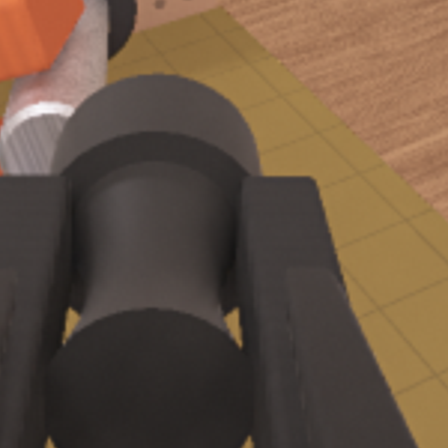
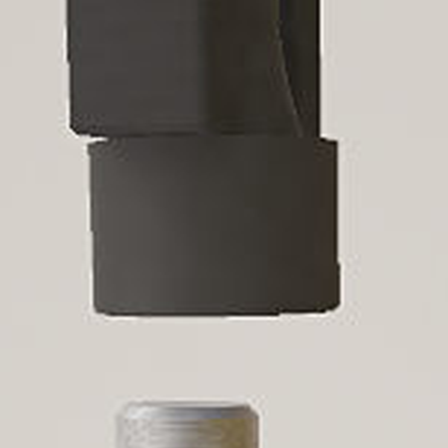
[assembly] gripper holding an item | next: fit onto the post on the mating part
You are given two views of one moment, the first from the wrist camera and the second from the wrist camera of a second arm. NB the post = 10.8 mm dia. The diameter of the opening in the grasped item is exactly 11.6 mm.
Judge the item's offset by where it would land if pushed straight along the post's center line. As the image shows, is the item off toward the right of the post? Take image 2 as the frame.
Yes
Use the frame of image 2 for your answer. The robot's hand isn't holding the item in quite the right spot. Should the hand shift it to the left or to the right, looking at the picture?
It should shift it to the left.
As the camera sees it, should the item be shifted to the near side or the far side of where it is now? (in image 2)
the near side
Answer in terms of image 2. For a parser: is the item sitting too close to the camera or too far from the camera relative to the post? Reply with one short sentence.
It is too far from the camera.
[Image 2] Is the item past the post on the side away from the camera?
Yes
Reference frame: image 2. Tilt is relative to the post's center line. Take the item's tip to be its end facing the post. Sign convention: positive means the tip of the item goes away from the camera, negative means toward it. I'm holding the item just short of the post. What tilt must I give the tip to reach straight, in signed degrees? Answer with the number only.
-2.4
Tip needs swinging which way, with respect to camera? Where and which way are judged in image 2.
Toward the camera.
